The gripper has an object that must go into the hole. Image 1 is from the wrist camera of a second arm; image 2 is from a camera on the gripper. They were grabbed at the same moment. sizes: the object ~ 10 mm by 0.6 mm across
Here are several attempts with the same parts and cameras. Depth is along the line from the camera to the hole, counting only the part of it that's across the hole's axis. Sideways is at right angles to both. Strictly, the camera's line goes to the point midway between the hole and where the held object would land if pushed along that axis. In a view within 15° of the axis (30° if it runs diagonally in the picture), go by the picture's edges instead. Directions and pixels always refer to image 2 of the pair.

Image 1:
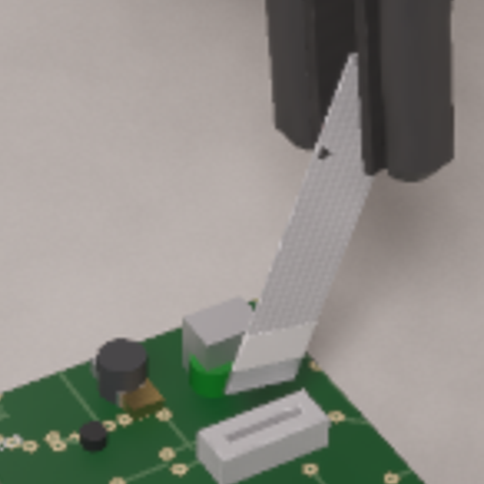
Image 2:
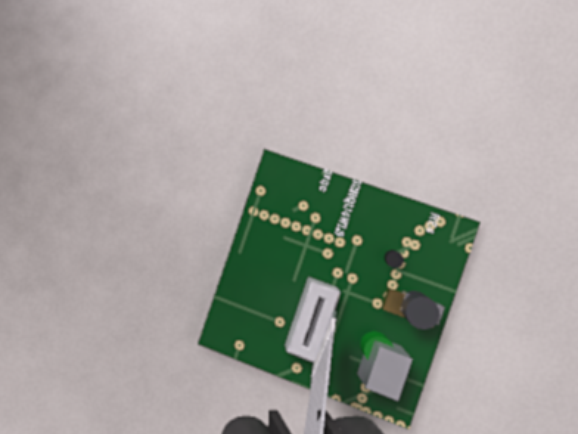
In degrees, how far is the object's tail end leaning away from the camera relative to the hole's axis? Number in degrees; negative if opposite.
1

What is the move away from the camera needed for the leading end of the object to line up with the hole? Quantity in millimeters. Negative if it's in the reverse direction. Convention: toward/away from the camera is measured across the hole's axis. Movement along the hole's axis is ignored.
-1

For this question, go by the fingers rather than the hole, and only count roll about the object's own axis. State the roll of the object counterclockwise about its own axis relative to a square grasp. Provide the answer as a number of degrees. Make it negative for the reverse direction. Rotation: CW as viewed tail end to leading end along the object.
-17

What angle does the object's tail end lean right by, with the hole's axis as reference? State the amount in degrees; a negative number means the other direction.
-13

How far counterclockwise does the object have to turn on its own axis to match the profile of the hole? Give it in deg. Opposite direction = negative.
1

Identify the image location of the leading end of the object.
(325, 332)

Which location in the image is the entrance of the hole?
(313, 322)

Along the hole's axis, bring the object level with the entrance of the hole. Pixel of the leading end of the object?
(321, 325)

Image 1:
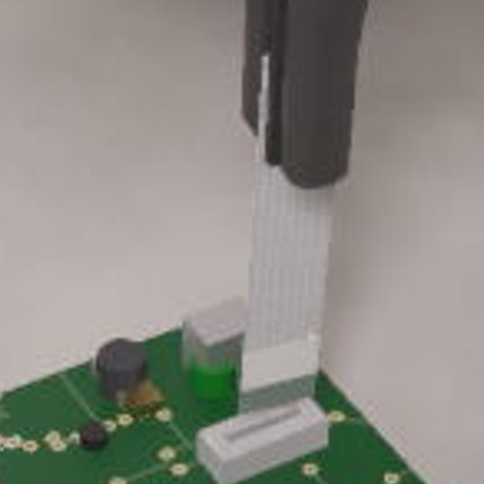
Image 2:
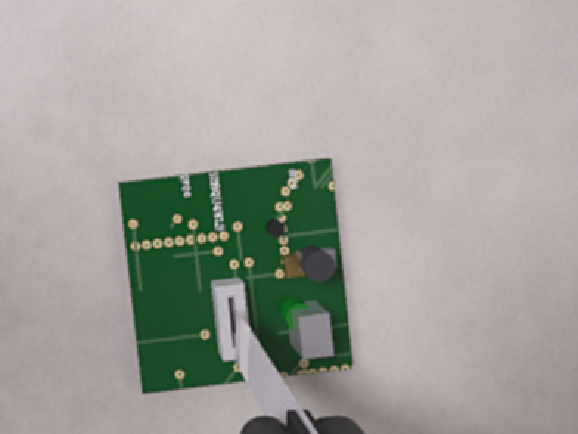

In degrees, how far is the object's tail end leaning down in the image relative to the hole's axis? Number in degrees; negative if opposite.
1

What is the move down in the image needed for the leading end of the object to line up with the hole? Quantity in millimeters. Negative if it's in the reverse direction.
-2

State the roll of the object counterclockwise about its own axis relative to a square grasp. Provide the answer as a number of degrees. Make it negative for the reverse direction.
0

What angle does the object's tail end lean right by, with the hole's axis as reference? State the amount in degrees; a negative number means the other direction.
0

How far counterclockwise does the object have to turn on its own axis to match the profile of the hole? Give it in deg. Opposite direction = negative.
7

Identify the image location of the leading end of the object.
(236, 335)

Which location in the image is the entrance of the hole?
(234, 323)

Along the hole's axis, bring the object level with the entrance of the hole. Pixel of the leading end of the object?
(234, 330)

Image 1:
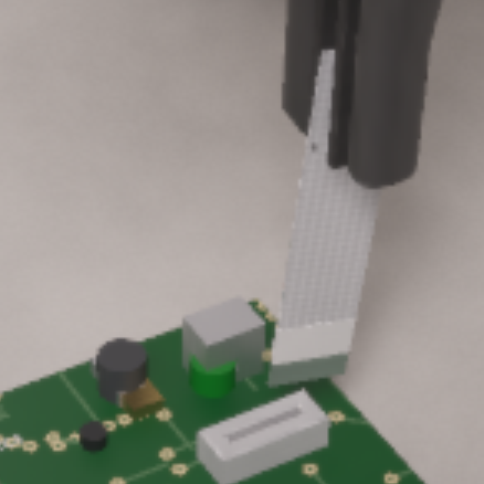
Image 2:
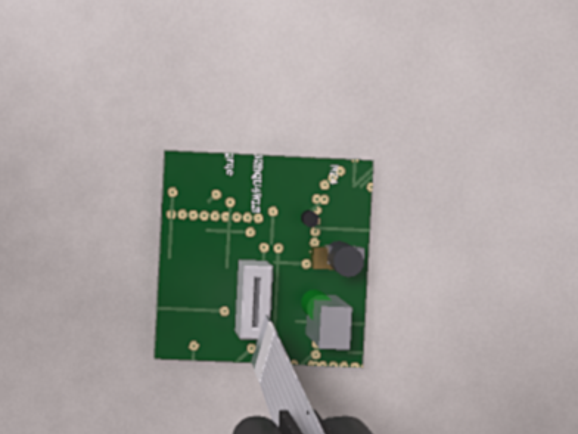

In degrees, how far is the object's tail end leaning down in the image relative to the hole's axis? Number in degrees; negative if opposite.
1

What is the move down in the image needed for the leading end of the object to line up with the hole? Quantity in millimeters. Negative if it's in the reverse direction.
-5

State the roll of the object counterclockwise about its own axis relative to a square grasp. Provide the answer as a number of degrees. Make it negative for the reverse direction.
-15

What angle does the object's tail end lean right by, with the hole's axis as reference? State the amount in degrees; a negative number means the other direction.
-6

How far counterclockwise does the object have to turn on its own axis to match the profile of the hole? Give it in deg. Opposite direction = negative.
13

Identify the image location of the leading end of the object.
(259, 338)

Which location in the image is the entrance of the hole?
(256, 303)

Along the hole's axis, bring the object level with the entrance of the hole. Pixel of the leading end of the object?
(253, 329)

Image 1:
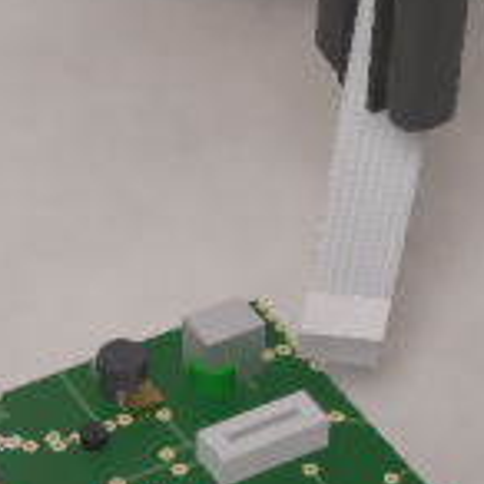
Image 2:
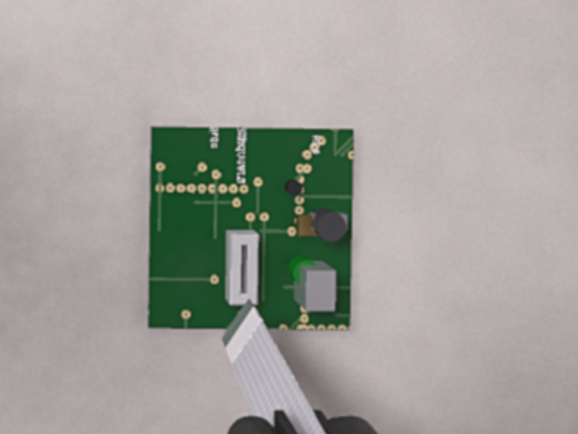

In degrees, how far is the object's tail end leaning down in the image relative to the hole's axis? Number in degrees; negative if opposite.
6

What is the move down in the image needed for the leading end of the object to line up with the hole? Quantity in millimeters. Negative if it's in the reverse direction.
-7

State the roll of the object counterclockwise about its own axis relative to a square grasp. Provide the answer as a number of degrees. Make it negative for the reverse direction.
-31

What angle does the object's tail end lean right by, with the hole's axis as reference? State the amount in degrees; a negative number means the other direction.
0

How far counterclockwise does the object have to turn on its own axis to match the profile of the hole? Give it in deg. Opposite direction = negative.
31

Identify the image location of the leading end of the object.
(236, 319)

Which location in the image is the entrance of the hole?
(244, 270)

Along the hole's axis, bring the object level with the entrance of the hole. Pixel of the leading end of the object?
(225, 303)

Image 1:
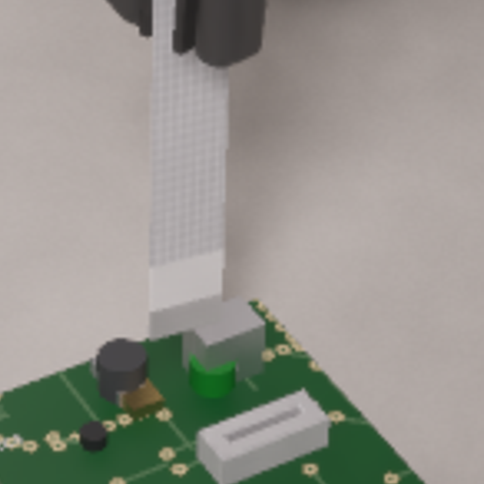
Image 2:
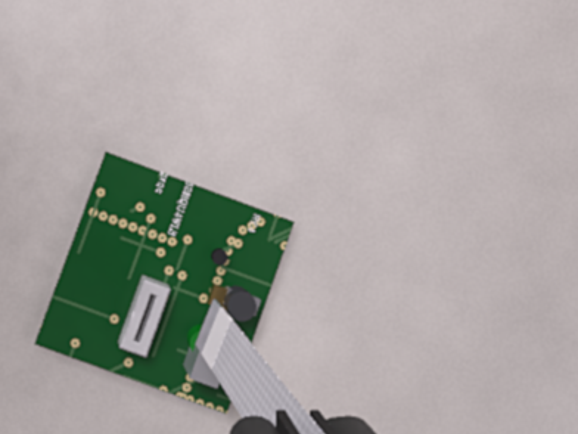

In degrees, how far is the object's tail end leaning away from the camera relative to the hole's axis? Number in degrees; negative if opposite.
11

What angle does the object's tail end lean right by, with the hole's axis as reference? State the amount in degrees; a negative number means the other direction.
2

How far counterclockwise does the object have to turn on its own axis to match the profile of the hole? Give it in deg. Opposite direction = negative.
0

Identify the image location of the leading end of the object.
(205, 321)

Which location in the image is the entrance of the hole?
(145, 318)

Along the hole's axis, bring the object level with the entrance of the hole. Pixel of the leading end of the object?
(196, 308)
